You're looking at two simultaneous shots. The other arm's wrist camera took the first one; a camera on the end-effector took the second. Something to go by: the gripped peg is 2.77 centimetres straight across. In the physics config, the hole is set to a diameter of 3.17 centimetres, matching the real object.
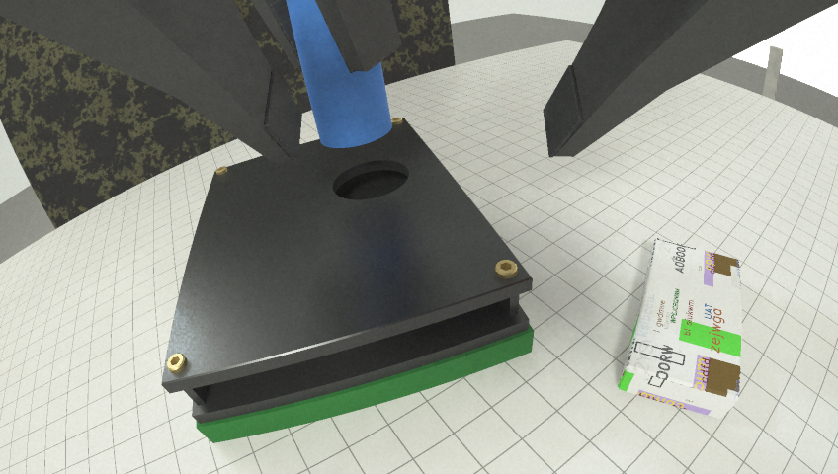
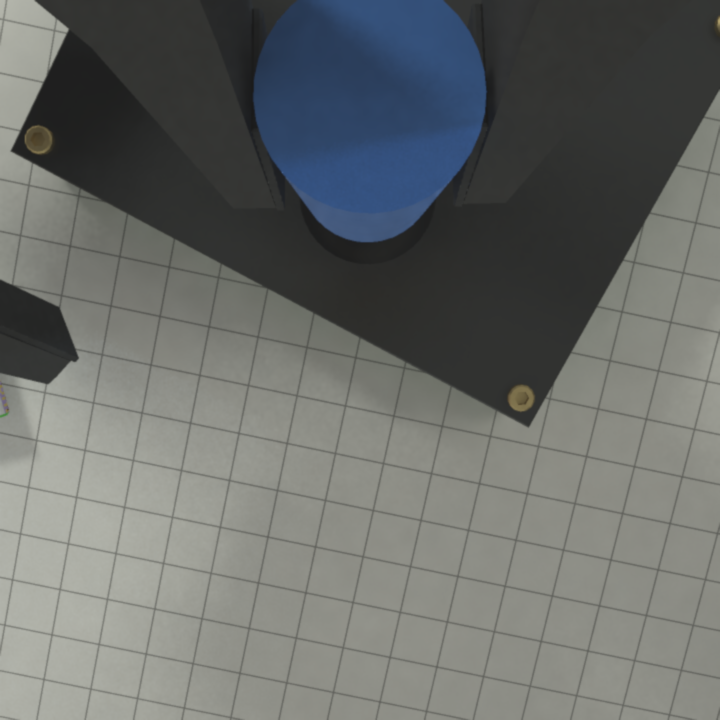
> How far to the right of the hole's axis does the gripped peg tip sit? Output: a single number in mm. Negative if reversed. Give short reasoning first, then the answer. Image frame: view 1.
Tip at [355, 131], hole at [370, 178]
Gap along the axis ≈ 21.6 mm
Pushed straight in, it lands at [366, 180]
Its miss has a component of 3.9 px left
Scale that way ≈ 2.48 px/mm
Offset = 3.9 / 2.48 = 1.6 mm
So: -1.6

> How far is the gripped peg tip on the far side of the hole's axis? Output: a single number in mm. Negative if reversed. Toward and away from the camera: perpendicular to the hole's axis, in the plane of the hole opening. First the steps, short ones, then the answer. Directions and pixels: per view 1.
Tip at [355, 131], hole at [370, 178]
Gap along the axis ≈ 21.6 mm
Pushed straight in, it lands at [366, 180]
Its miss has a component of 1.4 px to the near side
Scale that way ≈ 1.15 px/mm
Offset = 1.4 / 1.15 = 1.2 mm
So: -1.2
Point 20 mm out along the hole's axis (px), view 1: [360, 133]
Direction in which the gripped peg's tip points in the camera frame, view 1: [0.13, 0.79, 0.60]
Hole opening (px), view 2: [367, 195]
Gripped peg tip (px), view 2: [367, 173]
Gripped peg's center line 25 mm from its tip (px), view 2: [368, 152]
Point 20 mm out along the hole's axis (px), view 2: [368, 184]
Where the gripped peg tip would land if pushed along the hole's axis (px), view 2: [367, 186]
